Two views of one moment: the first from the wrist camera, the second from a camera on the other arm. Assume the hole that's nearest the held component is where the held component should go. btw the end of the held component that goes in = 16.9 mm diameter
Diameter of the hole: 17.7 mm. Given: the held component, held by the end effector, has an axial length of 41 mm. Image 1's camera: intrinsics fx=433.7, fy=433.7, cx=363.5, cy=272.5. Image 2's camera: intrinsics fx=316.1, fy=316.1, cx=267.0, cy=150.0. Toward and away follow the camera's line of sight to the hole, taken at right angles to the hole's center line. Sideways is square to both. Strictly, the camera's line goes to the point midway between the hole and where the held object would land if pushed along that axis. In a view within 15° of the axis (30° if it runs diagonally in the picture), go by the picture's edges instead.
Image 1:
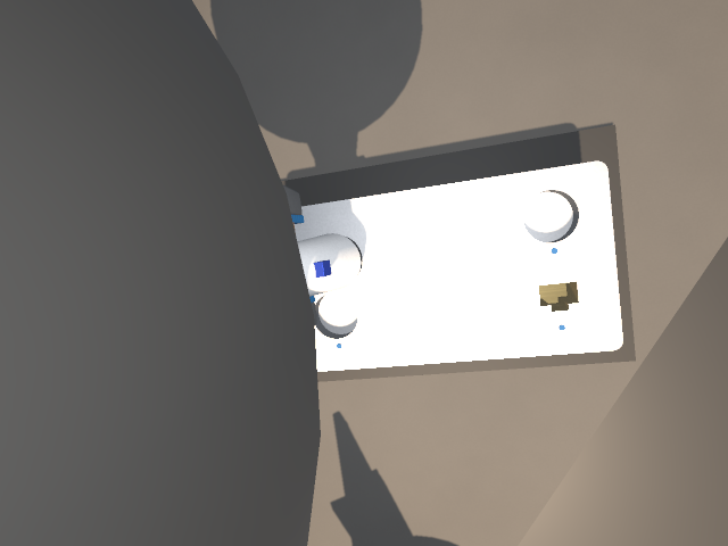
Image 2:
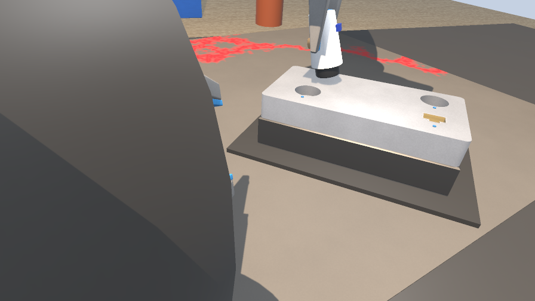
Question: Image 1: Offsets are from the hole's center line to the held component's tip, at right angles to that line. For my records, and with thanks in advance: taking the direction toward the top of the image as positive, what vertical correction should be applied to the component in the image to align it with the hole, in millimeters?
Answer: -17 mm

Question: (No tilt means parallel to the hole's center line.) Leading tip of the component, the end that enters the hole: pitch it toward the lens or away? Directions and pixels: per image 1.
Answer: Away

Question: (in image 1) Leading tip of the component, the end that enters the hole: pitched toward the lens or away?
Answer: Toward the lens

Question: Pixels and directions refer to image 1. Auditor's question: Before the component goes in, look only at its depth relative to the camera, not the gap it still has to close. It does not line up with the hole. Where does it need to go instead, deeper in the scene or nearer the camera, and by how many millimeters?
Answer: Deeper in the scene, 15 mm

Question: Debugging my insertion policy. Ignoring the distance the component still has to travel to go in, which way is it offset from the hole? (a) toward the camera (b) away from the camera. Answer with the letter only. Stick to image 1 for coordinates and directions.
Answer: a

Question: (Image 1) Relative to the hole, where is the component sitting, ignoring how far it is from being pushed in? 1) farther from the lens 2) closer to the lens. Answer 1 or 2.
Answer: 2
